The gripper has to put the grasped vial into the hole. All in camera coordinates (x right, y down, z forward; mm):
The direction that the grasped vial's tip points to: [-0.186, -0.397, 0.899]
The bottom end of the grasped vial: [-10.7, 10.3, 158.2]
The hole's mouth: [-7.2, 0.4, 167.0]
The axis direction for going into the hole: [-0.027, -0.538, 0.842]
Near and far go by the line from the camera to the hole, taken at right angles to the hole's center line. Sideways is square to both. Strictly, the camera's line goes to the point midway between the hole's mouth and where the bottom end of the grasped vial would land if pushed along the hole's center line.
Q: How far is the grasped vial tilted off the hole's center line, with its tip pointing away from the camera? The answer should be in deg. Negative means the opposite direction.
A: 9
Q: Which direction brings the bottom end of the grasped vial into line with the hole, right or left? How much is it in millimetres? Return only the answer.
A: Right, 4 mm
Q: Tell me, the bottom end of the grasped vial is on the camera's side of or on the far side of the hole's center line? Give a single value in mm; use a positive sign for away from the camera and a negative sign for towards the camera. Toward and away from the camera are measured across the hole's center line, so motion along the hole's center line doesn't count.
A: 4
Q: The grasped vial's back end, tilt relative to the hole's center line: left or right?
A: Right
